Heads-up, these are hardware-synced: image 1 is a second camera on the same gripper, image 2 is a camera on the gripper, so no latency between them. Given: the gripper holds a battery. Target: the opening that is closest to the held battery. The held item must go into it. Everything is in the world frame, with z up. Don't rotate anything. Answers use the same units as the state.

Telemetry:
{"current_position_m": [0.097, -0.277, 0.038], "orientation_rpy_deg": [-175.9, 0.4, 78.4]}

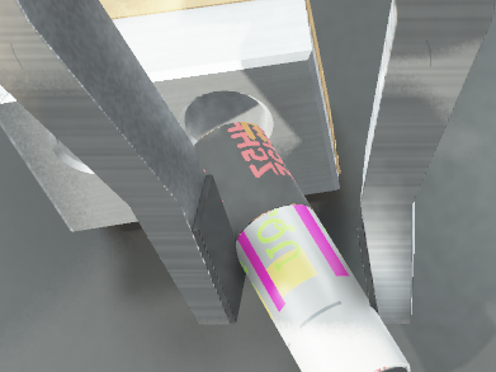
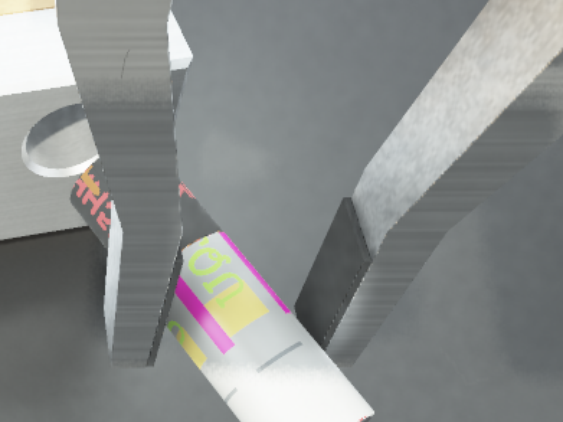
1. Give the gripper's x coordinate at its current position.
0.097
